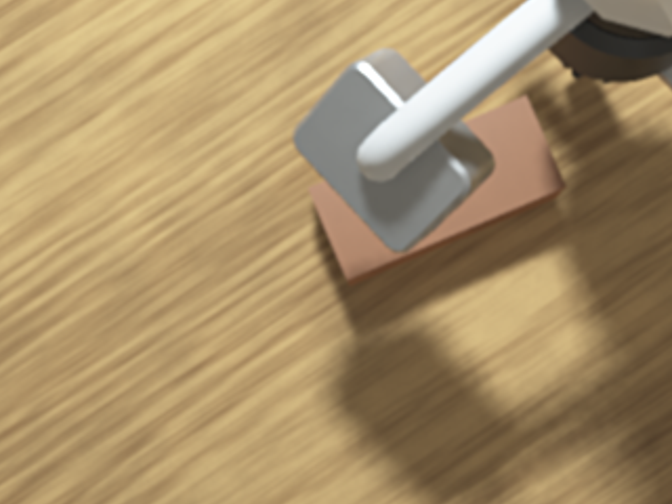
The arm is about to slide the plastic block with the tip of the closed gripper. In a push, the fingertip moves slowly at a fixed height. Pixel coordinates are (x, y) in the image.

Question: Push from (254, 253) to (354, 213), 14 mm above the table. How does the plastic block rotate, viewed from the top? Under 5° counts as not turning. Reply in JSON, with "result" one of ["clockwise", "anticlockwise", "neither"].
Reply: {"result": "neither"}
